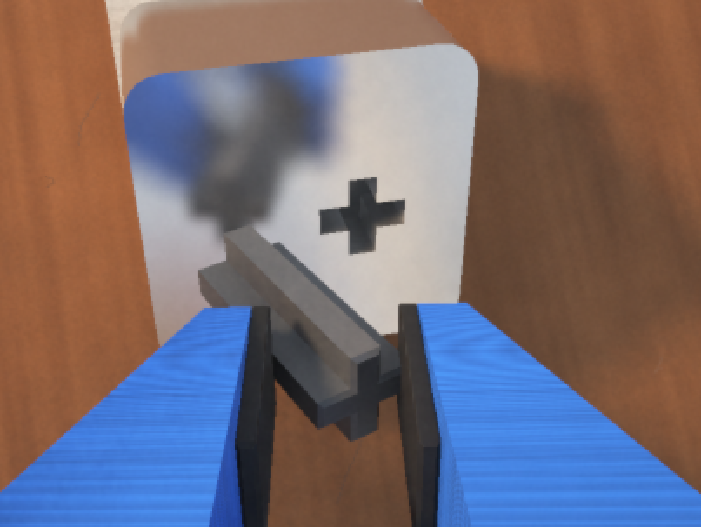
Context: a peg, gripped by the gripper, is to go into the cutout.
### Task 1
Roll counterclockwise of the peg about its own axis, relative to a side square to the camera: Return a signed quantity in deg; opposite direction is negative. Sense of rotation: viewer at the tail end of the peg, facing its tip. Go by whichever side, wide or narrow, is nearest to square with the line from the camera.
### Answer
-32
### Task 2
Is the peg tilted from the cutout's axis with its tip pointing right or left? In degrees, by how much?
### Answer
left, 20°
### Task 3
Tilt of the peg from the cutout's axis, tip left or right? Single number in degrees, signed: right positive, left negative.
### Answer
-20
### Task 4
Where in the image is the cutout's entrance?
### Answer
(362, 217)
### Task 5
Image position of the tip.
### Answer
(238, 265)
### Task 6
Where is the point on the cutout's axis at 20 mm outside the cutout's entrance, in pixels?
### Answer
(397, 290)
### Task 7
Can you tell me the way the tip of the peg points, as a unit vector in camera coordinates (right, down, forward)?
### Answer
[-0.49, -0.46, 0.74]
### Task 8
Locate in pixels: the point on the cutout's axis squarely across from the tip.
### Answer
(375, 243)
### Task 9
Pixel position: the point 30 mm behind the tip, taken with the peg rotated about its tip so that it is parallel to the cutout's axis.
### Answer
(270, 405)
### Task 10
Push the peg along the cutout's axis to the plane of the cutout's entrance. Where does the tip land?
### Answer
(232, 237)
